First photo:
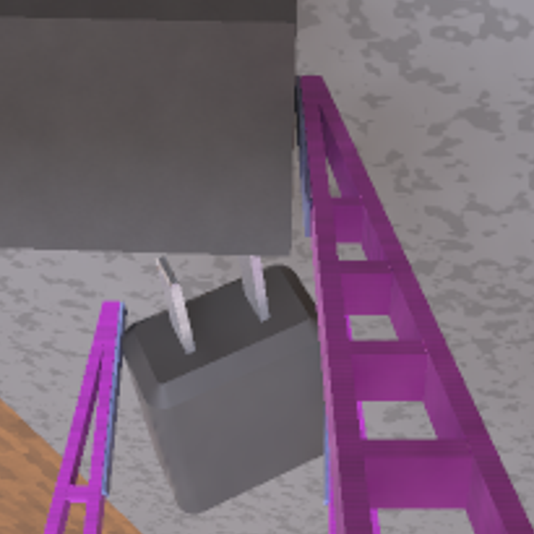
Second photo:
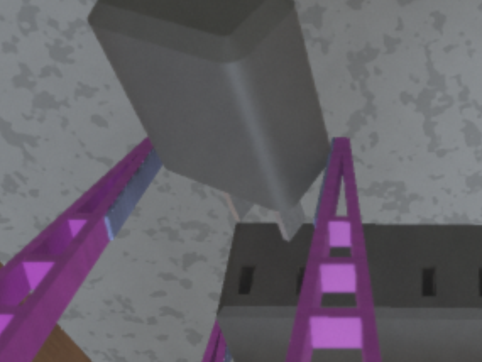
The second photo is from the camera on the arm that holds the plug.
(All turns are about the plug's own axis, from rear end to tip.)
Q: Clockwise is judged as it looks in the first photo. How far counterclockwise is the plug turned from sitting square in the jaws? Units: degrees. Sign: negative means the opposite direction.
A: 27
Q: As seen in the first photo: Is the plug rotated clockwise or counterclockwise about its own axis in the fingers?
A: counterclockwise
